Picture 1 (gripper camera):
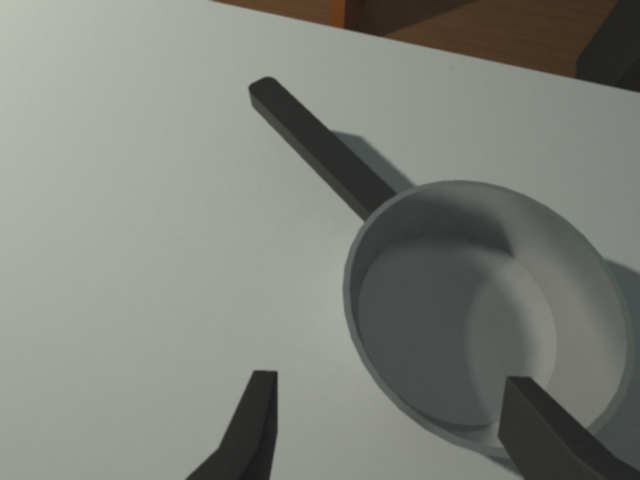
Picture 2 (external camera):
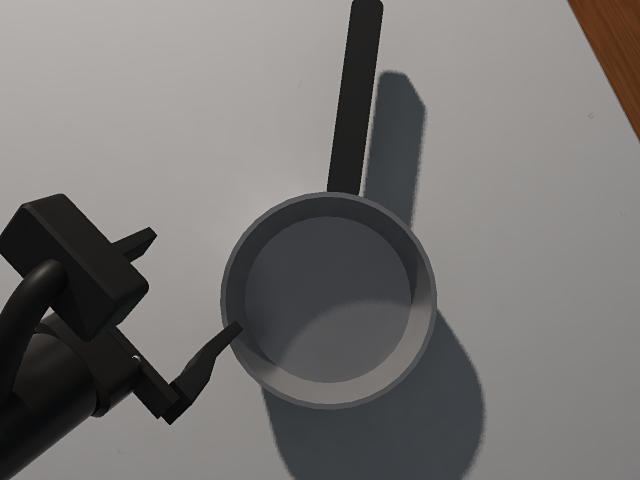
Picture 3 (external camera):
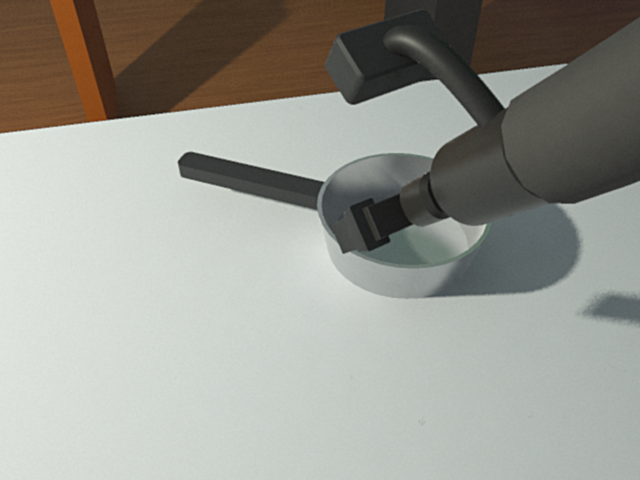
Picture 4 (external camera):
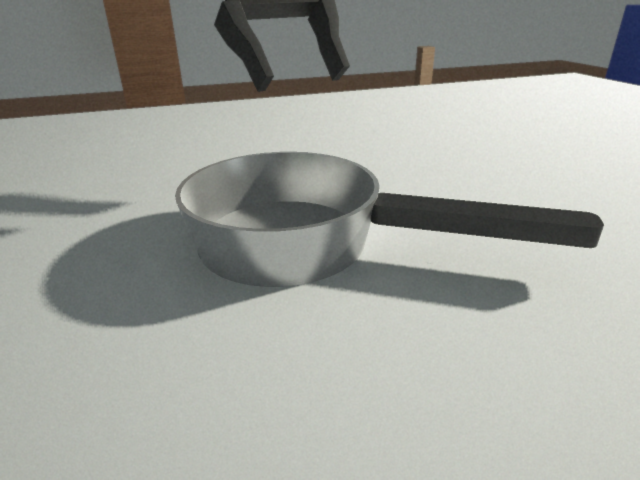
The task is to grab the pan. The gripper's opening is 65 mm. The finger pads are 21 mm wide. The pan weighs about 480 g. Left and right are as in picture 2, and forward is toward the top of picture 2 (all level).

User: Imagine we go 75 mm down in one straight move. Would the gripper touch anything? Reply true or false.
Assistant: true
